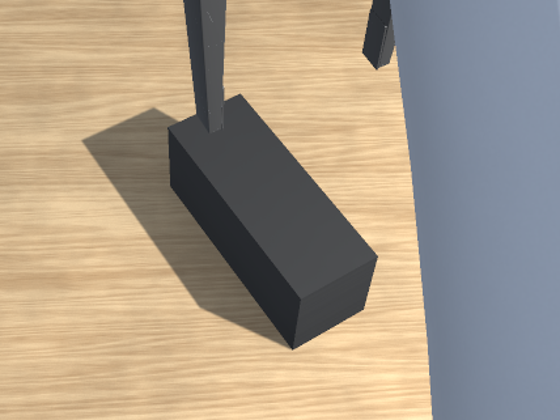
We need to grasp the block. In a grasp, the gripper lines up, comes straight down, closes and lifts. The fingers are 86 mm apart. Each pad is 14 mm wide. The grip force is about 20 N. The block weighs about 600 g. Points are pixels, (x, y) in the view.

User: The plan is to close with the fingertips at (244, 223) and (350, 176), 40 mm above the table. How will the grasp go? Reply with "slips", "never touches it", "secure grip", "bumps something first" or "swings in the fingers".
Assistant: bumps something first
